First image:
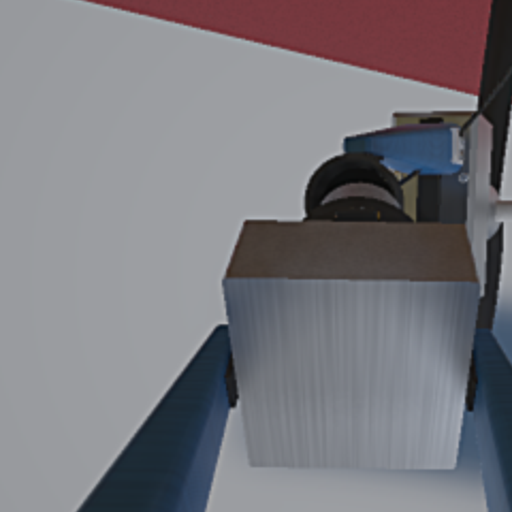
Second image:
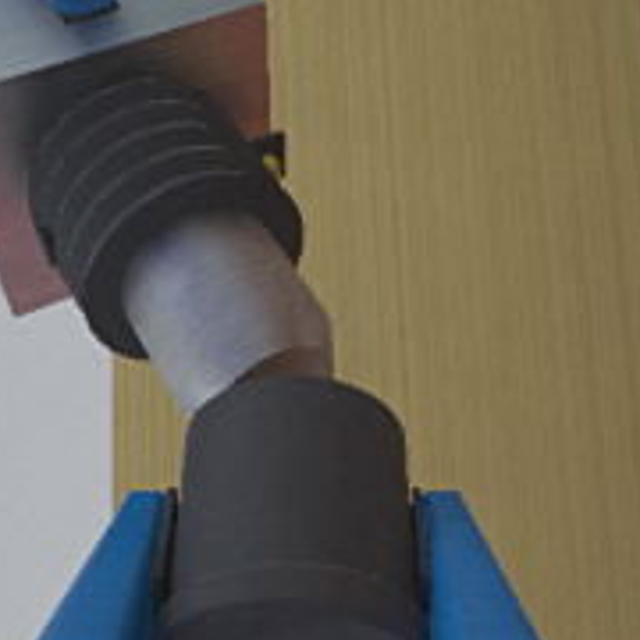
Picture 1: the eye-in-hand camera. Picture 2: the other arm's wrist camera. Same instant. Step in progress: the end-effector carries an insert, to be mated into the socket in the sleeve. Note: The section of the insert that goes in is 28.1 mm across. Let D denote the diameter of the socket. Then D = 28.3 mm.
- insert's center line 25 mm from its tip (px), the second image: (208, 290)
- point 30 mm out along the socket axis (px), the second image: (298, 306)
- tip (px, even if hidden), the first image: (360, 211)
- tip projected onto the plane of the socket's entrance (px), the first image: (362, 211)
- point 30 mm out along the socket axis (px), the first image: (344, 200)
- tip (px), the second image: (276, 395)
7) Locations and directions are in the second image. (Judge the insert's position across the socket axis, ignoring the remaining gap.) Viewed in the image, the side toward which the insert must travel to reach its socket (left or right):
Right
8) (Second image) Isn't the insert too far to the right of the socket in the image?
No
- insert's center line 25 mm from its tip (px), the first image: (358, 250)
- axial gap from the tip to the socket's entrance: 7.4 mm
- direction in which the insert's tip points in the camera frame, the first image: [-0.01, -0.56, 0.83]
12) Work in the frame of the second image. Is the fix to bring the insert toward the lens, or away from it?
Away from the lens, 3.3 mm.
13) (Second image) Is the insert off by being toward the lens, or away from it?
Toward the lens, 3.3 mm.
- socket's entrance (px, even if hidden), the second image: (295, 446)
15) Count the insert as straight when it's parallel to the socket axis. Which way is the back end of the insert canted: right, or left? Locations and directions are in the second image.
It's canted left.
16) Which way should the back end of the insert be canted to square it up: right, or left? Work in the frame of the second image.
It should be canted right.
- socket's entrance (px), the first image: (352, 202)
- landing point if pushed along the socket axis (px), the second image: (275, 433)
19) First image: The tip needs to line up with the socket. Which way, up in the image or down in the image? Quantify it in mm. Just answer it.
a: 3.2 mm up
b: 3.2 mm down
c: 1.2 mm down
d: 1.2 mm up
a
